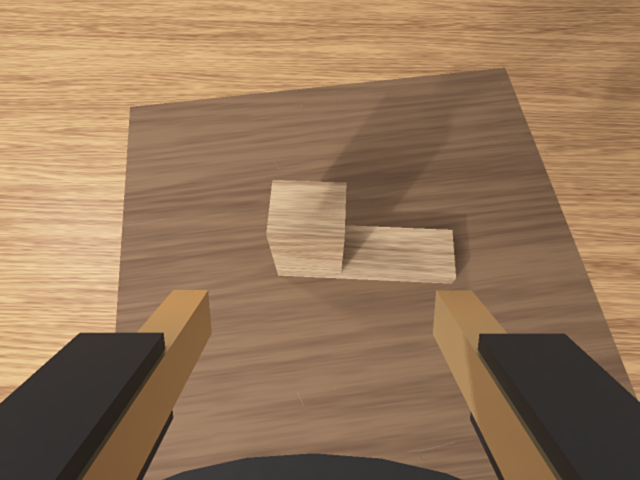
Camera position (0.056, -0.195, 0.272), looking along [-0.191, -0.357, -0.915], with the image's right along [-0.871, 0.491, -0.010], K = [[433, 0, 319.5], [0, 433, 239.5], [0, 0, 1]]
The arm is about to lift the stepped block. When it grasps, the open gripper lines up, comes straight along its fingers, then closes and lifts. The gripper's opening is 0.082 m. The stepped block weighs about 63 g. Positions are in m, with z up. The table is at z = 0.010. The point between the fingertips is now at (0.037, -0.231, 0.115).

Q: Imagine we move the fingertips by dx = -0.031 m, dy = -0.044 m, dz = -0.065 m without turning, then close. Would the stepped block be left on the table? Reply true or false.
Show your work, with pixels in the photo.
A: Open fingertips: (258, 245) and (405, 245)
Their height above the table: 0.041 m
Way in: clear.
The fingers overlap it by 0.019 m from their tips.
Width at the pads: 0.039 m
Once gripped, the pads press on it head-on.
Weight: about 63 g
Center of mass: (330, 238)
The pads can hold that.
Answer: false
